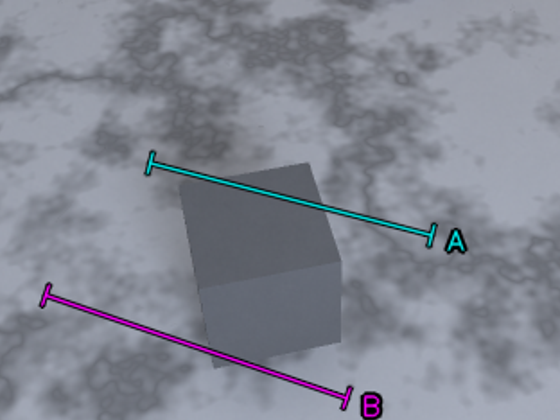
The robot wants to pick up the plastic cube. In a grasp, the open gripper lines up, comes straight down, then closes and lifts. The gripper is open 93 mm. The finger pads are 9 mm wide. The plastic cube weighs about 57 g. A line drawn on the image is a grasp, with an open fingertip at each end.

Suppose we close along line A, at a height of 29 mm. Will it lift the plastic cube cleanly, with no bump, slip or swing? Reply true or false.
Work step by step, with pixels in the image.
Open fingertips: (150, 163) and (431, 235)
Way in: clear.
The fingers overlap it by 11 mm from their tips.
They meet a corner or a slope.
That's too steep for friction to hold.
Answer: false
